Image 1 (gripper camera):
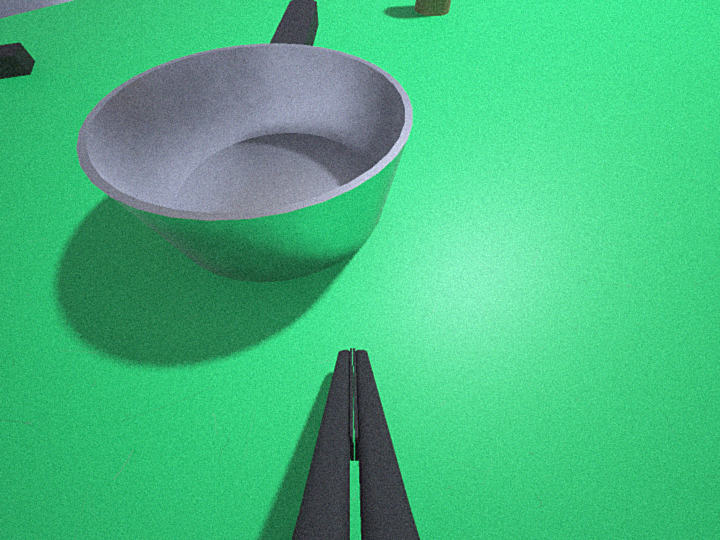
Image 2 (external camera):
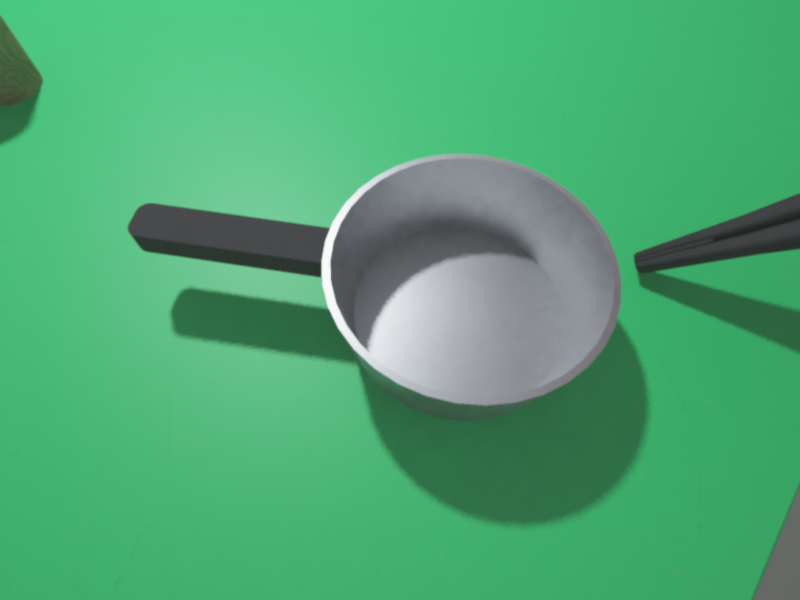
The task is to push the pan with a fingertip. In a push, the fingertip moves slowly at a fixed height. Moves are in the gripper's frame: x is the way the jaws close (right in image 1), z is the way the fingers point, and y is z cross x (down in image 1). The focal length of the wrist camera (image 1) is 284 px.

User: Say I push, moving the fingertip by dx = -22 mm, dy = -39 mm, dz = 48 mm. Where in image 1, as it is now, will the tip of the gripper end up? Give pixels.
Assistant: (308, 238)

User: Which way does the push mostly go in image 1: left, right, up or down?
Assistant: up

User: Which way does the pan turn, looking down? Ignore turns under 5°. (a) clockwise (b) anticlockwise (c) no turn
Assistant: c

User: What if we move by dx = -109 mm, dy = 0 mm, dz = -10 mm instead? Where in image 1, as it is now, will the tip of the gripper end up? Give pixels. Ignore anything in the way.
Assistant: (46, 380)
